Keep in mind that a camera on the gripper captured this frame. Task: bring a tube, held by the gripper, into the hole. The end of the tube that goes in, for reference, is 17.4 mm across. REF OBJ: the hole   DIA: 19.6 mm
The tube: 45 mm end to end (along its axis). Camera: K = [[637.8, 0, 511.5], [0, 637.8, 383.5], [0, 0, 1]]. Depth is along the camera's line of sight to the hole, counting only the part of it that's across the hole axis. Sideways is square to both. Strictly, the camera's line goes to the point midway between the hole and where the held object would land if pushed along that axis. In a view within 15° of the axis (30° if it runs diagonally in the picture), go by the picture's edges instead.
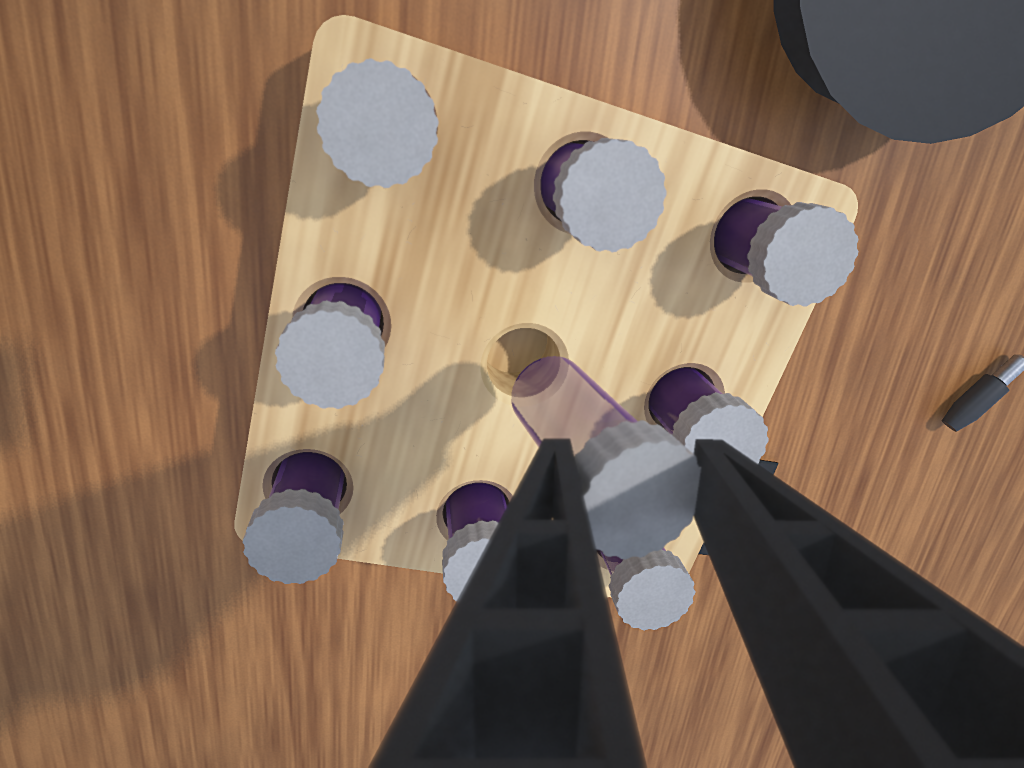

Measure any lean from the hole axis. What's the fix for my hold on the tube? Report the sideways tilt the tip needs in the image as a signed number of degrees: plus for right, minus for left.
8°
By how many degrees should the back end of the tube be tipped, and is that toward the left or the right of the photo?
8°, toward the left.
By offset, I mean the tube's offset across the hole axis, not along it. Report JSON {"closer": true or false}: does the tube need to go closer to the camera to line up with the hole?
{"closer": false}
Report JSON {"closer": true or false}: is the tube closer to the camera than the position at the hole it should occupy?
{"closer": true}
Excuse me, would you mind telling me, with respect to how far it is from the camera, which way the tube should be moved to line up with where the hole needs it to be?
Farther from the camera
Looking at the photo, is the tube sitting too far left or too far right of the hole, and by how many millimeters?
Too far right, 2.2 mm
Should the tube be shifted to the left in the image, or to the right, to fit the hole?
It should be shifted to the left.
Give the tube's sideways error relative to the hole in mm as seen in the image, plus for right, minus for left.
+2.2 mm
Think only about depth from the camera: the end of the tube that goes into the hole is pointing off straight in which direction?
Toward the camera
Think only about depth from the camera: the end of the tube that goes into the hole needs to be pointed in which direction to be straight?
Away from the camera
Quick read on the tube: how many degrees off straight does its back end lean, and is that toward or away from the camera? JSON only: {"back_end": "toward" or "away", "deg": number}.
{"back_end": "away", "deg": 4}
